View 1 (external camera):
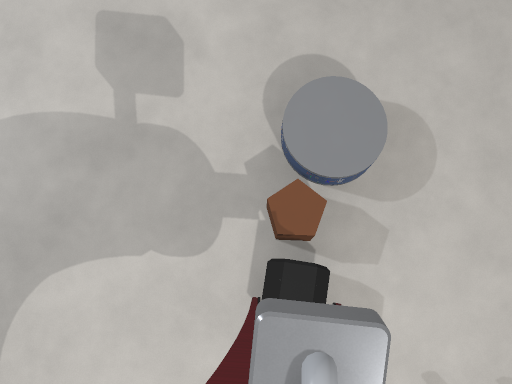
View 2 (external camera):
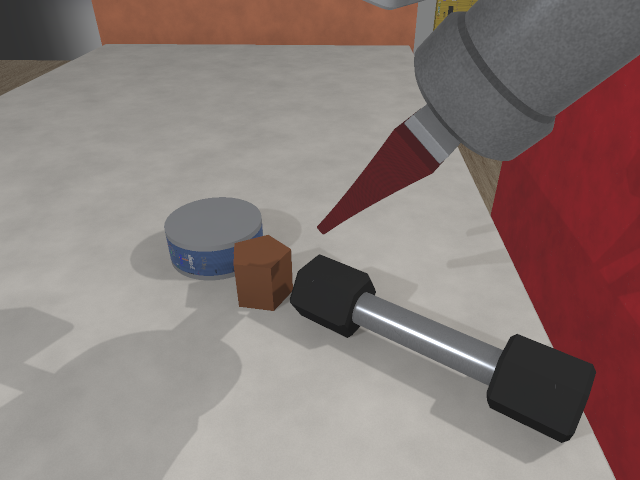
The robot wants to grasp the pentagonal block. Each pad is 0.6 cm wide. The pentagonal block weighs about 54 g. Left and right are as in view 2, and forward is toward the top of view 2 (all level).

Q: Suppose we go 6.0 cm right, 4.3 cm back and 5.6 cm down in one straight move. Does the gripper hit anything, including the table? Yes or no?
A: No
